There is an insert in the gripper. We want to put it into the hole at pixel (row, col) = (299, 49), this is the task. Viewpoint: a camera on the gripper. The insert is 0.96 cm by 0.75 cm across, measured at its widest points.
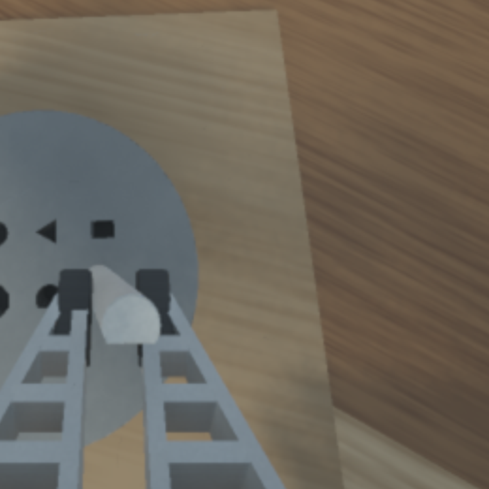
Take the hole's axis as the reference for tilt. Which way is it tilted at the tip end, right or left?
left
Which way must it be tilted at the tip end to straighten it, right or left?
right
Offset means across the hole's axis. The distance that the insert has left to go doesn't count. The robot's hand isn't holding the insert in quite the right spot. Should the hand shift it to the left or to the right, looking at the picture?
It should shift it to the left.
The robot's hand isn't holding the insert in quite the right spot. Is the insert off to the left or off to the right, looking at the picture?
It's off to the right.
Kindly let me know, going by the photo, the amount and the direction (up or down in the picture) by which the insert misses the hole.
Up, 7.9 mm
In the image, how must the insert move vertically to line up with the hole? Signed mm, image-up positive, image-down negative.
-7.9 mm
